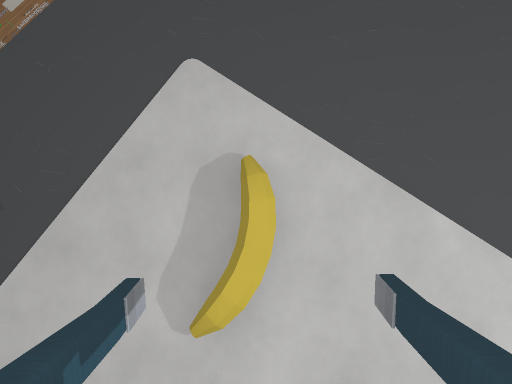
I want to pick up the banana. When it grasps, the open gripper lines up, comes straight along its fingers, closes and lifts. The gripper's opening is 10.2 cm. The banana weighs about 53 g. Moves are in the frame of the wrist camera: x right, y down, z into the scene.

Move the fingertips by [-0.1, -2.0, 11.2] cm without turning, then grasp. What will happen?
It's held firmly, and lifts cleanly.
